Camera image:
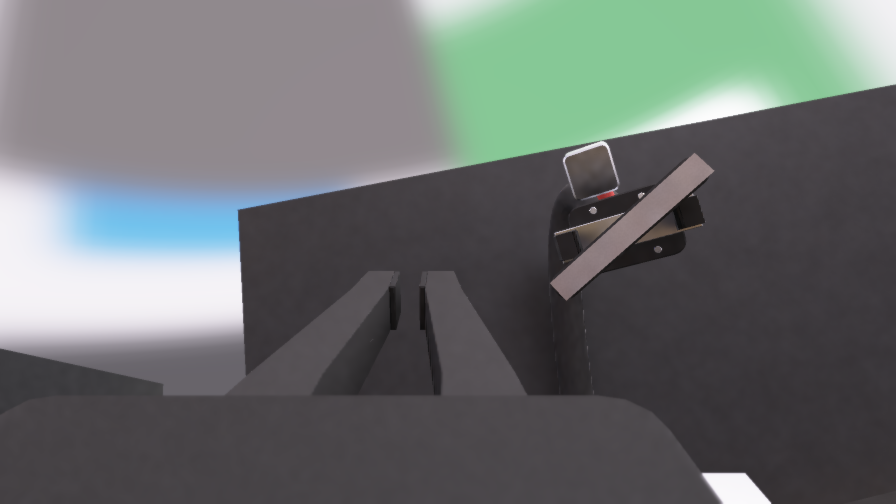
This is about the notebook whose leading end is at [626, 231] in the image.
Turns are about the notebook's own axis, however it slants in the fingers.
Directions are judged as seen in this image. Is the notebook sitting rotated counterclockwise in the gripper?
yes
